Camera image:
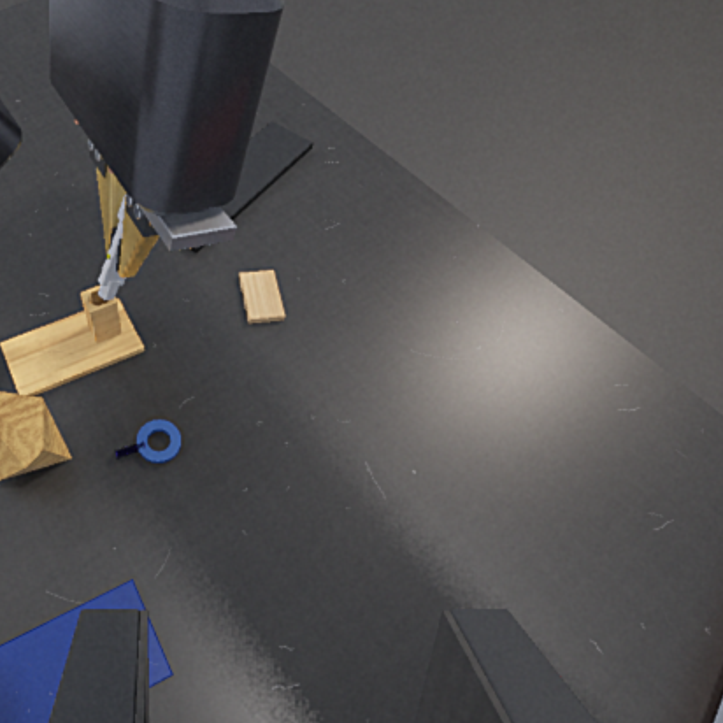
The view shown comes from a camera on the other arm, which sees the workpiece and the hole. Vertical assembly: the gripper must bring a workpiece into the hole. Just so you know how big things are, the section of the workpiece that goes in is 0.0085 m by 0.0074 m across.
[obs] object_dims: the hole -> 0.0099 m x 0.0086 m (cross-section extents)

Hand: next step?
Swing the workpiece's upper end 23 deg left and 7 deg towards the camera, pivoting on its lower end. Move the workpiece 4 mm left. Then push it straight in.
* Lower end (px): (106, 294)
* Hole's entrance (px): (98, 297)
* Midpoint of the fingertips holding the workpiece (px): (120, 264)
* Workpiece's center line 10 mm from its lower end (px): (112, 278)
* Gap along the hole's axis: 2 mm
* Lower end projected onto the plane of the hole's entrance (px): (106, 296)
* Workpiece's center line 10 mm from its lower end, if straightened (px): (103, 280)
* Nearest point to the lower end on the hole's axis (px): (98, 295)
